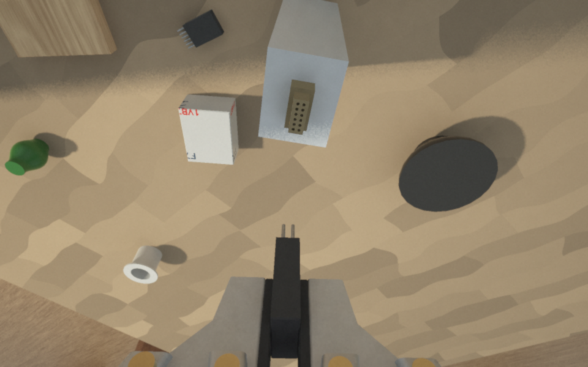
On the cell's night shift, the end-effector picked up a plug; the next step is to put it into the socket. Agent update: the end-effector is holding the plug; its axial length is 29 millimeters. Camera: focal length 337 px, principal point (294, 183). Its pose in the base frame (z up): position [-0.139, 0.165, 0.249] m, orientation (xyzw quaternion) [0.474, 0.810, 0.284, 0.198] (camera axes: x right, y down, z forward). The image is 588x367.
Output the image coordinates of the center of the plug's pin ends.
(287, 241)

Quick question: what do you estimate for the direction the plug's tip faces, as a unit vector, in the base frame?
[0.08, -0.01, -1.00]

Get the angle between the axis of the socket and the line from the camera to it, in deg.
29°

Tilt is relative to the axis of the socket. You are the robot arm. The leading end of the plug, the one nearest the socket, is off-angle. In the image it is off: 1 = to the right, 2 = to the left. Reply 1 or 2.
2

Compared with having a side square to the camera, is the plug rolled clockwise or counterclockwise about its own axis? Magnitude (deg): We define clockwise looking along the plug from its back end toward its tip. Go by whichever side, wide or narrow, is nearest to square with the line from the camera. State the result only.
0°

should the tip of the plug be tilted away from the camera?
no

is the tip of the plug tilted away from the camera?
yes

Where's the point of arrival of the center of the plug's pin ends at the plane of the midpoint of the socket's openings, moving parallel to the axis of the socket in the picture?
(298, 119)

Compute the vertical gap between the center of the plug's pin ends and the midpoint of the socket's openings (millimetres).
69 mm

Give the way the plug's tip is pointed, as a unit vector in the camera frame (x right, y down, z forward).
[0.01, -0.59, 0.81]

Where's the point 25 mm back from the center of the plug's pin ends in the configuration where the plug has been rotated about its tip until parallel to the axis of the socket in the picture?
(280, 327)

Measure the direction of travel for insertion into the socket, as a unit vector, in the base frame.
[0.00, 0.00, -1.00]

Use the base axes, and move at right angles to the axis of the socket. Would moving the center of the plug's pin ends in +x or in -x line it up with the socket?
-x

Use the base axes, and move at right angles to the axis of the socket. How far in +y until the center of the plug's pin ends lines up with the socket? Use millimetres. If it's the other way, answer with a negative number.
0

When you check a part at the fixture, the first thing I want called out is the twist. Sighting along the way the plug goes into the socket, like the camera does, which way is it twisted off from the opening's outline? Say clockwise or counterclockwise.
counterclockwise

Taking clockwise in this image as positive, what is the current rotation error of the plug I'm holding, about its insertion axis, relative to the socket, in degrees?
-7°

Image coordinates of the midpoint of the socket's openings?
(298, 117)

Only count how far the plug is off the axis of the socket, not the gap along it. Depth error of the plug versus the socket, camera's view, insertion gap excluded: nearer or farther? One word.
farther

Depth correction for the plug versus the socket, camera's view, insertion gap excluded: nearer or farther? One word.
nearer

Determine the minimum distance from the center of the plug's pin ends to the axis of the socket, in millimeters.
1 mm
